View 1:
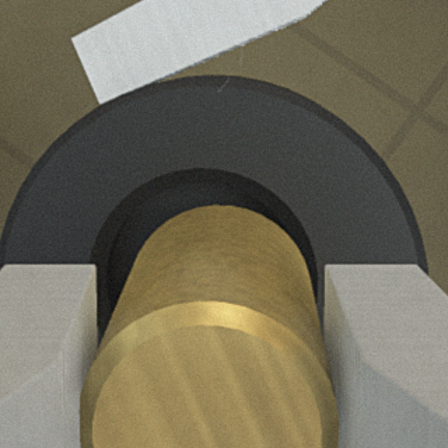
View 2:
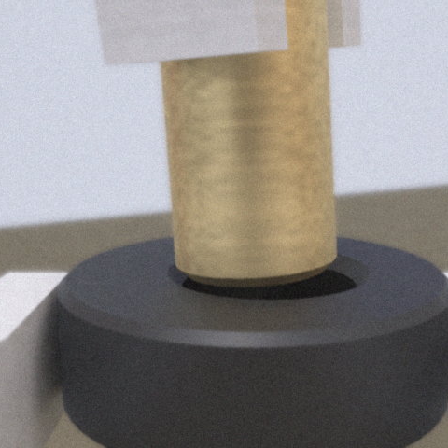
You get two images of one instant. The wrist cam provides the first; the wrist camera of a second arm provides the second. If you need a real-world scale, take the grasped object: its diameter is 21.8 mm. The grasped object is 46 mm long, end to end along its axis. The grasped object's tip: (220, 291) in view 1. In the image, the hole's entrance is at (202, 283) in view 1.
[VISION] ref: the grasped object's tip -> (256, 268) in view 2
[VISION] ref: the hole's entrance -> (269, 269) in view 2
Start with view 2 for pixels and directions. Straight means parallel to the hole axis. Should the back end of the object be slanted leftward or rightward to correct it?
It should be slanted rightward.

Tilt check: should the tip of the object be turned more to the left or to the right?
left

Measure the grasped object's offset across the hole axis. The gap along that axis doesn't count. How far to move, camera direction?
1.7 mm away from the camera.

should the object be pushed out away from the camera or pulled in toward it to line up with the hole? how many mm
pushed out away from the camera, 1.7 mm

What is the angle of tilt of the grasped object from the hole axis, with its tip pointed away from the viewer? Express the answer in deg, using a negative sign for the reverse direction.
-0.8
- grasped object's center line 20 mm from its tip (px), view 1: (215, 341)
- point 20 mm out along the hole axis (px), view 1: (192, 320)
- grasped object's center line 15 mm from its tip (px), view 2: (250, 158)
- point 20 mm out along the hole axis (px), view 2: (269, 124)
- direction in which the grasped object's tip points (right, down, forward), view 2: [0.06, 0.98, 0.18]
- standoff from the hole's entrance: 0.7 mm
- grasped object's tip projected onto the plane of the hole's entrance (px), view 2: (256, 273)
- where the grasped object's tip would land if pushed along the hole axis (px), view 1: (220, 290)

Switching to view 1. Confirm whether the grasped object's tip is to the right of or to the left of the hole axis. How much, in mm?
2.2 mm right

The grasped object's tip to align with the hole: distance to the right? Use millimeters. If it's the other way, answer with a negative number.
-2.2

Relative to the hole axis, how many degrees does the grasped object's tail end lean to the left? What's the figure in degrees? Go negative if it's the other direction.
-0.6

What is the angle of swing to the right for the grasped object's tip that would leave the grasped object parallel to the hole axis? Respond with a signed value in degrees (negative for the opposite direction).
+0.6
